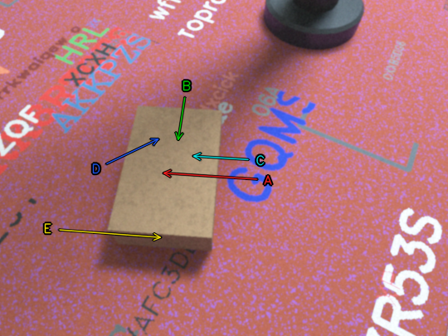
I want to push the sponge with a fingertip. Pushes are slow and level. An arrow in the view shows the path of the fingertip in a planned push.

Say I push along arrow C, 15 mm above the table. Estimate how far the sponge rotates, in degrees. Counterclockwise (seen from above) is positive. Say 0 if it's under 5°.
12

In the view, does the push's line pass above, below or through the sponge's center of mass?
Above it

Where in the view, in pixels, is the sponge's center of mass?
(172, 173)

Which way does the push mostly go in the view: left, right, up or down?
left

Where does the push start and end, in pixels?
From (248, 159) to (193, 156)
